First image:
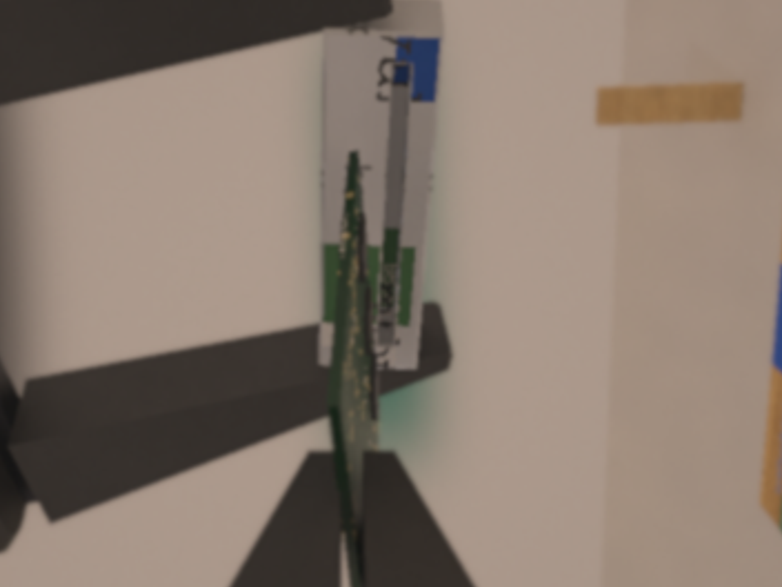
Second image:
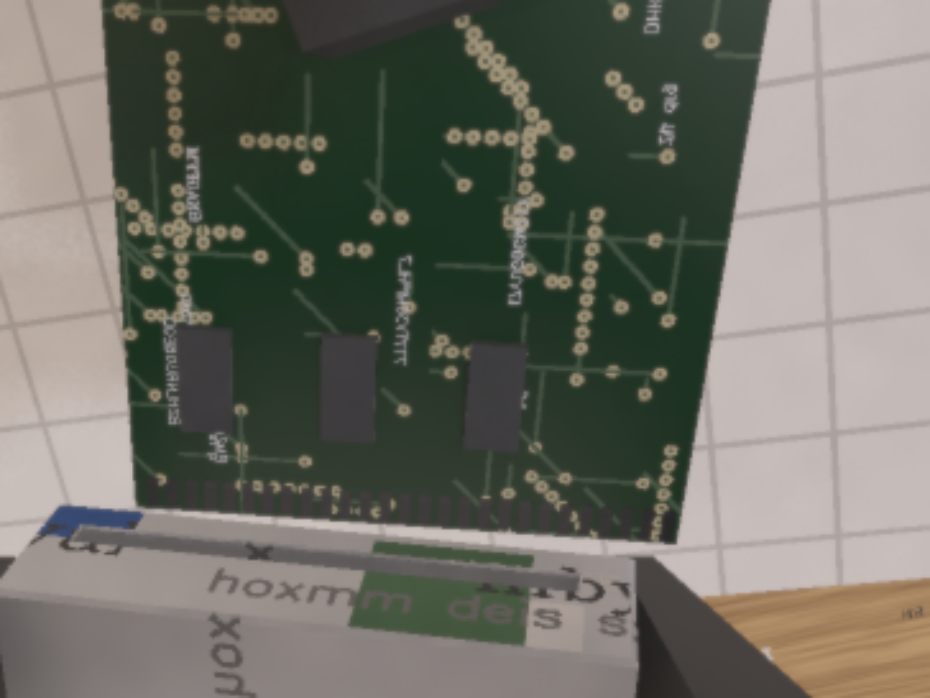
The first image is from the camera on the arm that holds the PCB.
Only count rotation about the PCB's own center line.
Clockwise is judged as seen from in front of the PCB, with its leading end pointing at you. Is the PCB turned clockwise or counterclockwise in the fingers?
clockwise

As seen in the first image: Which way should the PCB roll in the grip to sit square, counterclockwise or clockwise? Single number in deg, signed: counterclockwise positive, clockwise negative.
-4
